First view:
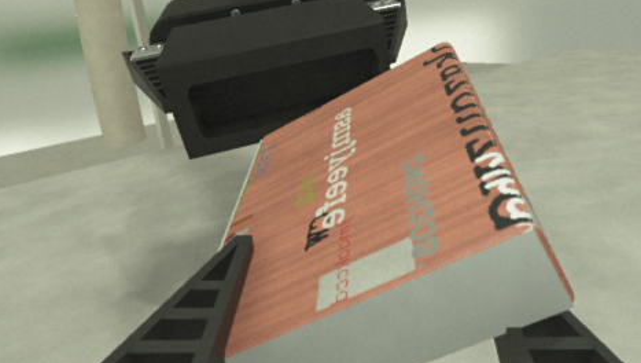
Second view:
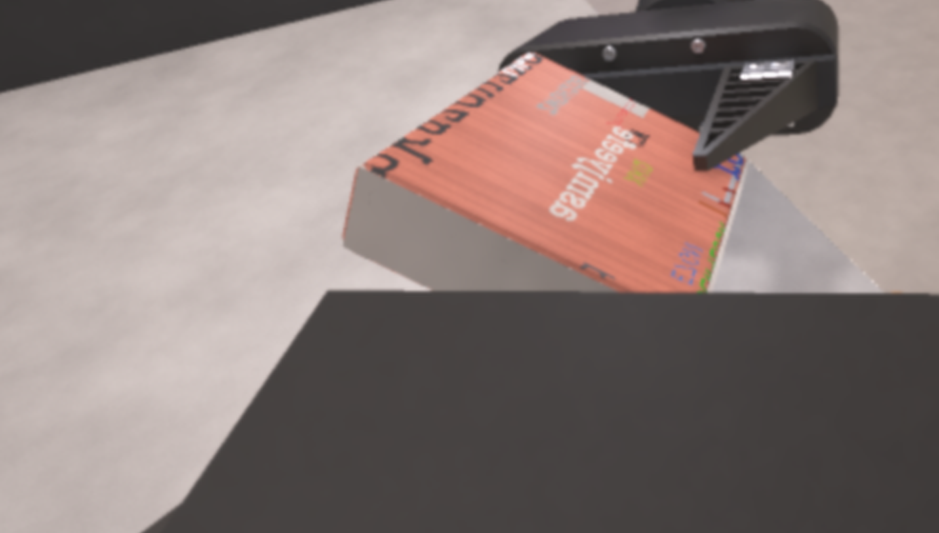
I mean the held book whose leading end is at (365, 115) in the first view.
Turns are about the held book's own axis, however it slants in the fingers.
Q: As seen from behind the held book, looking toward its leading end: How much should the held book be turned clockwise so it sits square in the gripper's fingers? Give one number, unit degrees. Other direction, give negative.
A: 30
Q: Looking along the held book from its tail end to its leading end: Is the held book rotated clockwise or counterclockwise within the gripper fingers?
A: Counterclockwise
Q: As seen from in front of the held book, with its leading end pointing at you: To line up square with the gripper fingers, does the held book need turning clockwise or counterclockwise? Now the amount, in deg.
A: 30° counterclockwise
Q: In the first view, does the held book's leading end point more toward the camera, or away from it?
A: Away
